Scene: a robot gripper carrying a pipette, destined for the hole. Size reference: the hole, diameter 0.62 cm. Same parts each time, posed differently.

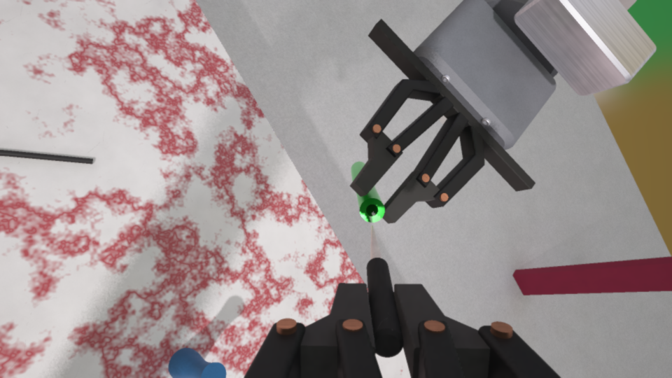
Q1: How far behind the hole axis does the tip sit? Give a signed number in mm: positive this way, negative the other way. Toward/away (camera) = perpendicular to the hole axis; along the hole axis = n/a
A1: 7.9
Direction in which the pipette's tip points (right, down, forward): [0.06, -0.19, 0.98]

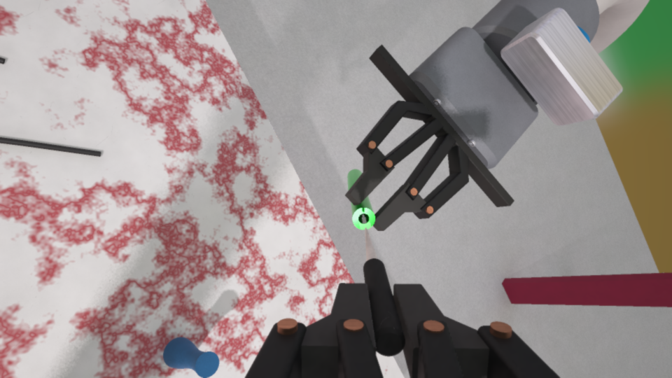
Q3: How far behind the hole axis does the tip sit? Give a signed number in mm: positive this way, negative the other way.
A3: 0.0
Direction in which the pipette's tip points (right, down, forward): [0.02, -0.18, 0.98]

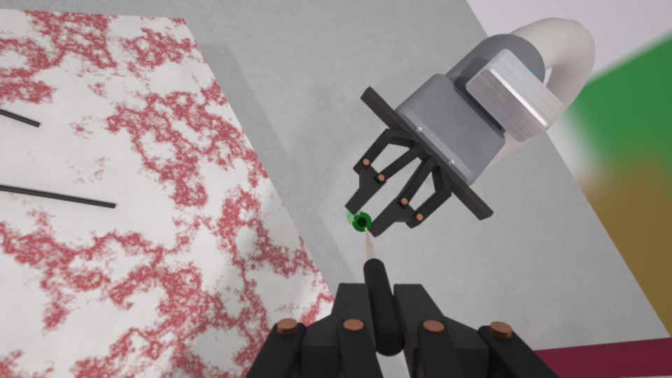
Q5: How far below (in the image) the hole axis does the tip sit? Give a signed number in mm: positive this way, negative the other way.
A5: 0.8
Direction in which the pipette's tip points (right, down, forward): [0.02, -0.18, 0.98]

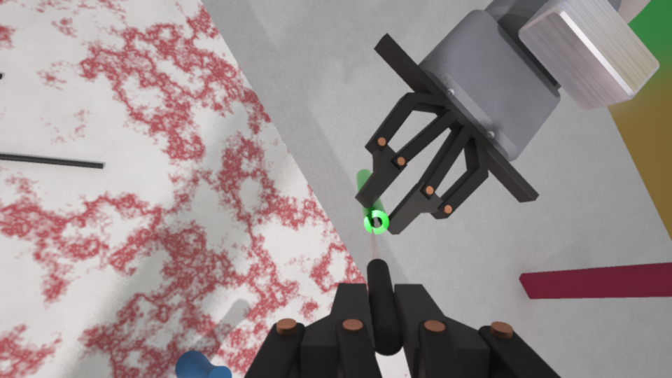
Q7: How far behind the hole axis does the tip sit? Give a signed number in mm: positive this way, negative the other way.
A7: 2.3
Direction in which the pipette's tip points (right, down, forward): [0.06, -0.17, 0.98]
